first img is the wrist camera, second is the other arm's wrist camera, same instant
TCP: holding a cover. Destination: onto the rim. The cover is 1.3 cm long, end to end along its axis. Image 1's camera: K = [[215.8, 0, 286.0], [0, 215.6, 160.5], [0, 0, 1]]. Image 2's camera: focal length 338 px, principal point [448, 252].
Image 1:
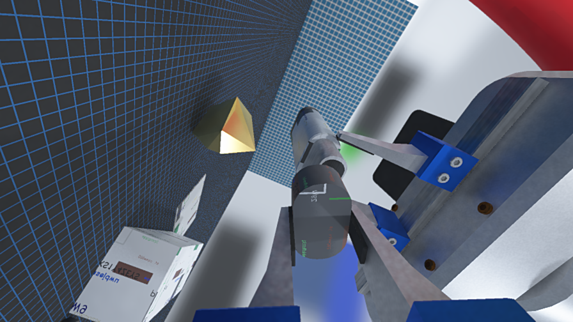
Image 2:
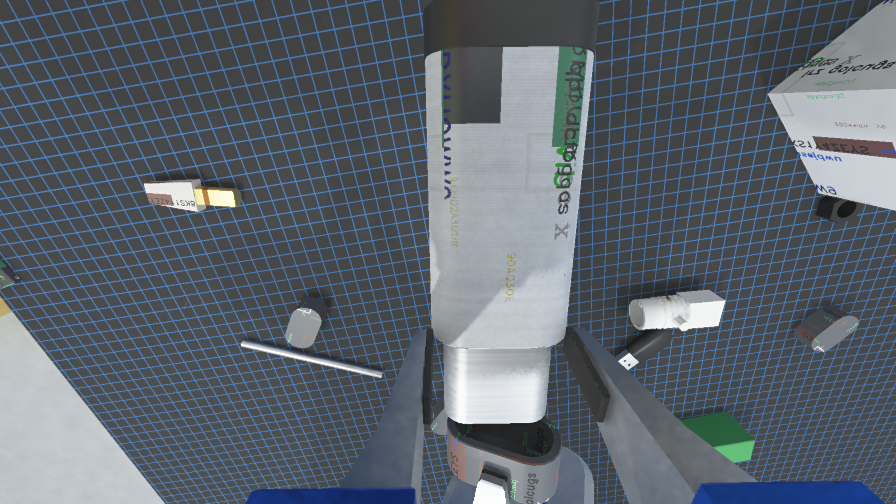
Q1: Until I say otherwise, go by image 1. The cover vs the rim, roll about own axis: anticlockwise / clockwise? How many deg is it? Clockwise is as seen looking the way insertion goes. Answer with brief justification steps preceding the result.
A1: Across its leading end, its midline runs from [291, 201] to [339, 200]
Matched to the rim, that would run from [293, 193] to [336, 208]
So it's rolled about 23° anticlockwise
=> 23 deg anticlockwise

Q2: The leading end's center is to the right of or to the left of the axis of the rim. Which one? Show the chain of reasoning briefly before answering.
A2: Leading end at [315, 201], rim at [325, 182]
Gap along the axis ≈ 11.4 mm
Pushed straight on, it lands at [311, 184]
Its miss has a component of 14.0 px to the left
Scale that way ≈ 2.42 px/mm
Offset = 14.0 / 2.42 = 5.8 mm
=> Left

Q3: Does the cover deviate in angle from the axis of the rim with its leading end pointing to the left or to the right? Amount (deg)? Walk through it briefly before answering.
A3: Leading end at [315, 201]
10 mm back along its center line: [319, 219]
If it were straight, that would be at [319, 219]
The difference has a component of 0.0 px to the left
At about 3.06 px/mm, that's 0.0 / 3.06 = 0.0 mm
Its tail end leans asin(0.0 / 10) = 0° that way
=> 0 deg

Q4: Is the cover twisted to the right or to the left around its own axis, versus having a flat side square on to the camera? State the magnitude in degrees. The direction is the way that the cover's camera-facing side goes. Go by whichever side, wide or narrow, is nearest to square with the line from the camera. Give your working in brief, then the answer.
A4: Across its leading end, its midline runs from [291, 201] to [339, 200]
Square to the camera, that would run from [292, 206] to [339, 195]
So it's rolled about 14° to the right
=> 14 deg right

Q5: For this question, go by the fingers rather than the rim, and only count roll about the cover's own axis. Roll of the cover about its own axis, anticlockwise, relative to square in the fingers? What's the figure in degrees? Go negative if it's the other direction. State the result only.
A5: 0
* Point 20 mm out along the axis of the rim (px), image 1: [336, 213]
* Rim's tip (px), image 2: [494, 404]
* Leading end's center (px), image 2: [502, 426]
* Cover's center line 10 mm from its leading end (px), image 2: [501, 456]
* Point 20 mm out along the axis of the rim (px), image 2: [491, 468]
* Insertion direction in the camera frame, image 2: [-0.01, -0.96, -0.28]
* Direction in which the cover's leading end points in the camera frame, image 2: [-0.01, -0.96, -0.28]
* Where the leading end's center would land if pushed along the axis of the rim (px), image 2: [504, 391]
